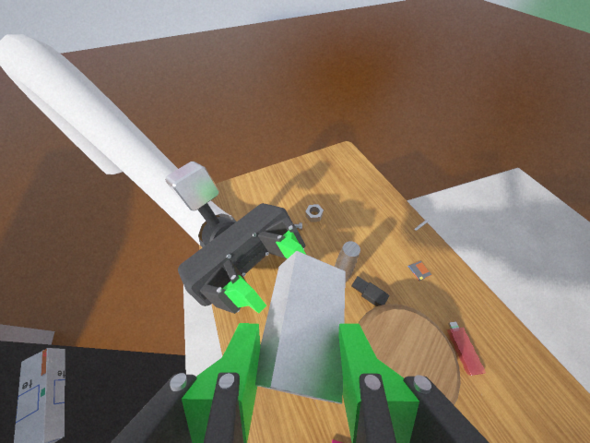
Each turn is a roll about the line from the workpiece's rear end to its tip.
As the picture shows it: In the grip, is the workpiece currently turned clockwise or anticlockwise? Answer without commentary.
Clockwise
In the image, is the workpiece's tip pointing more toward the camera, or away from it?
Away
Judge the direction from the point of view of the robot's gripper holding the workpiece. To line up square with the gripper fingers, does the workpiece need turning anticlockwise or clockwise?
Anticlockwise
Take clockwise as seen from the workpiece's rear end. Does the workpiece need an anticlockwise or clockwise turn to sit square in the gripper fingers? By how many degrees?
28 degrees anticlockwise
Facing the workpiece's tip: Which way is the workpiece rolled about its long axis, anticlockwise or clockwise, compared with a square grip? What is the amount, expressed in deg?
28 degrees anticlockwise
